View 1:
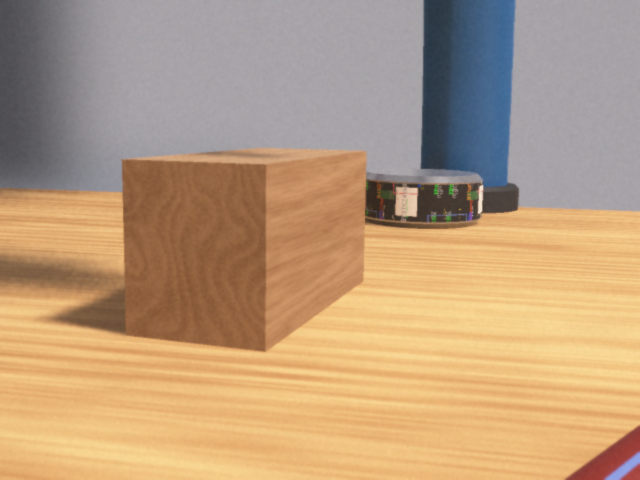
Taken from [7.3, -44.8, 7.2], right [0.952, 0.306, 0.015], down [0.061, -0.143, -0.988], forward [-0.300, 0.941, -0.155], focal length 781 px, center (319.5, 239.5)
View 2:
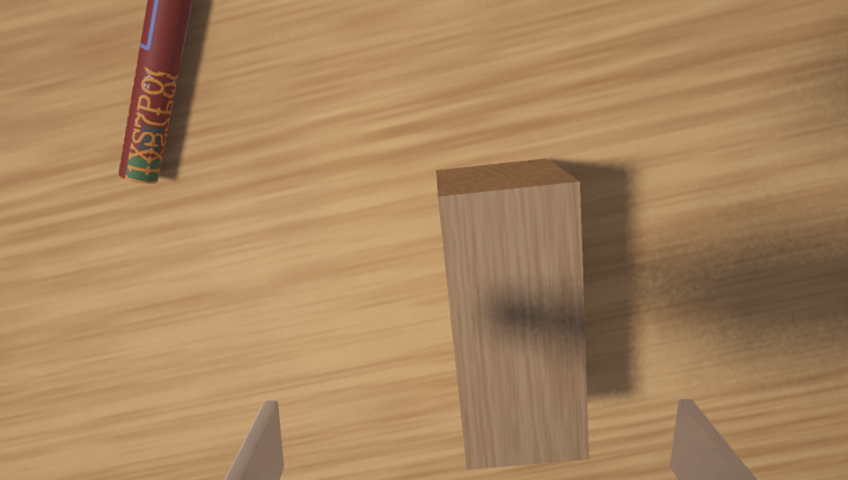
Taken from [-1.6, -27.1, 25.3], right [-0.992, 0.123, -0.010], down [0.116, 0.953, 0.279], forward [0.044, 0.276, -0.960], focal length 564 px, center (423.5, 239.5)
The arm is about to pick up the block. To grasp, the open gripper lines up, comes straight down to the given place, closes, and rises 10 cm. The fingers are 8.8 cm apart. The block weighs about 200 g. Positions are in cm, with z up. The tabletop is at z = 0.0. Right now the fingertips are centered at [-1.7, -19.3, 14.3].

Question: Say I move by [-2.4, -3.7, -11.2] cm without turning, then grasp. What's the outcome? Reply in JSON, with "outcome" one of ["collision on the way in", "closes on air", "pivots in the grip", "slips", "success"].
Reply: {"outcome": "success"}
